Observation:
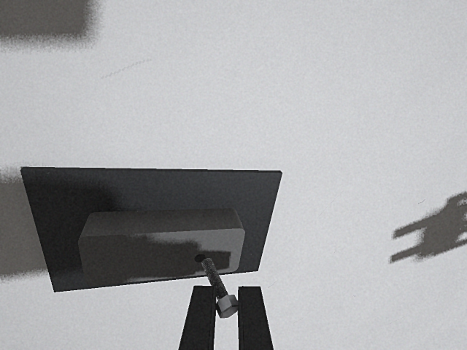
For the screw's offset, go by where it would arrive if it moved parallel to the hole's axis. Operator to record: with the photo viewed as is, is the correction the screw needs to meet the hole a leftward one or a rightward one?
Leftward
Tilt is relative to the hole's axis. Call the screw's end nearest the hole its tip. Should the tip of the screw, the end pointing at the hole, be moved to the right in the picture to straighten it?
Yes
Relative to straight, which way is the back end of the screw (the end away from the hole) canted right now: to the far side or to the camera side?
Far side
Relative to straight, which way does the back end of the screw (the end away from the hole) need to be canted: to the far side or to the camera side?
Camera side
